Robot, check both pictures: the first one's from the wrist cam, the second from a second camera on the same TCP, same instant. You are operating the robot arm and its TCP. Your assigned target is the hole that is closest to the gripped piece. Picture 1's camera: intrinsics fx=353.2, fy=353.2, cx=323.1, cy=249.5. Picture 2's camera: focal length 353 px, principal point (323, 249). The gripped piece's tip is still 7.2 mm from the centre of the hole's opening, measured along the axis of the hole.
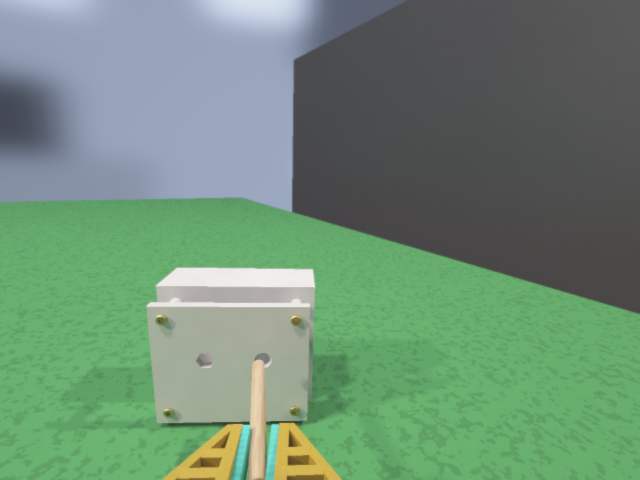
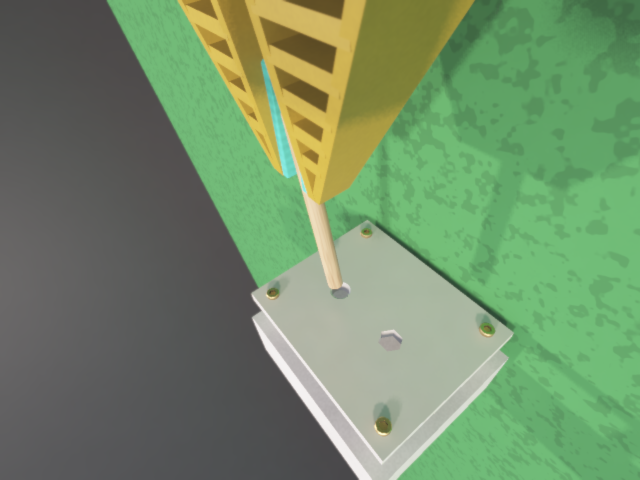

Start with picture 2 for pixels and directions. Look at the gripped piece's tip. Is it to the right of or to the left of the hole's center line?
left

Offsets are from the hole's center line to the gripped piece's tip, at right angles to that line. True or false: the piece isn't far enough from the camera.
True

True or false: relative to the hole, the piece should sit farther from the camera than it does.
True

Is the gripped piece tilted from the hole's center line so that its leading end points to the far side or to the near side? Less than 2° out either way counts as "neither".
near side

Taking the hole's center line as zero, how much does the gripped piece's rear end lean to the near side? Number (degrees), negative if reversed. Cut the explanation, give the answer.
-3

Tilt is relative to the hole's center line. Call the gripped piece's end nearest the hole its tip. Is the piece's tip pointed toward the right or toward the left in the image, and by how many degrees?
Toward the right, 6°

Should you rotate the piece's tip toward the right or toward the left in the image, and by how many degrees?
Toward the left, 6°
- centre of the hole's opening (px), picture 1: (263, 360)
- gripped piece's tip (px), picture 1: (258, 364)
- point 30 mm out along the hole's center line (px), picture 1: (253, 408)
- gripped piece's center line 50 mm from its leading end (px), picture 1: (257, 461)
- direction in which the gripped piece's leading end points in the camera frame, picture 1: [-0.17, -0.18, 0.97]
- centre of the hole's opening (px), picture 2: (340, 290)
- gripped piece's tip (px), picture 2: (335, 283)
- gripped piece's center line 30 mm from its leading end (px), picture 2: (317, 212)
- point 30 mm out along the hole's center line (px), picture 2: (336, 228)
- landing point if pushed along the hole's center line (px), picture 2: (336, 296)
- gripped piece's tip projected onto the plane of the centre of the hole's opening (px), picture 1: (260, 355)

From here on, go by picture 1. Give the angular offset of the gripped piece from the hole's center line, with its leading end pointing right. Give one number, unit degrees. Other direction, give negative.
-6

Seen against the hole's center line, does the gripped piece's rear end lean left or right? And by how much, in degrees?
right, 6°
